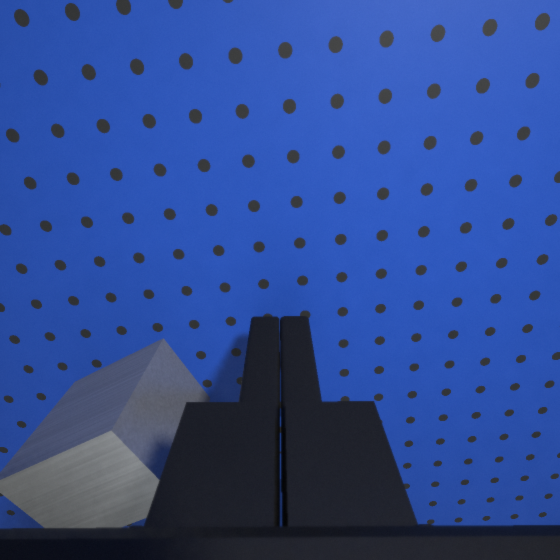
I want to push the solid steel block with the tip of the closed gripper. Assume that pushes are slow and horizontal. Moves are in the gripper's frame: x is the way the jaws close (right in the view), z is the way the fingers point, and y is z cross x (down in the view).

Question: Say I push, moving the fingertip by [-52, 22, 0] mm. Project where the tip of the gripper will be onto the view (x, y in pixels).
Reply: [145, 379]

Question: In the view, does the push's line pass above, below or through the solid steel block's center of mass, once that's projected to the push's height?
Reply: Above it

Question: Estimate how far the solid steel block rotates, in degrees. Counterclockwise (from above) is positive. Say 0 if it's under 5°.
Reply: 26
